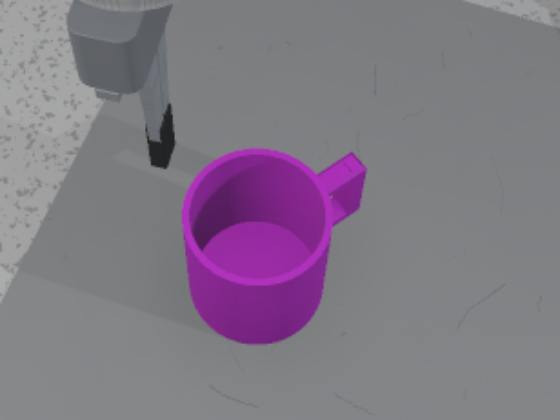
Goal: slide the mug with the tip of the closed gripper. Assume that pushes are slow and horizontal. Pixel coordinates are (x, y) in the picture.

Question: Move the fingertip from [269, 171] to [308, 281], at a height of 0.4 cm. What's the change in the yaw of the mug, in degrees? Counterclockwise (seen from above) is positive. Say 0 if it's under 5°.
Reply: -41
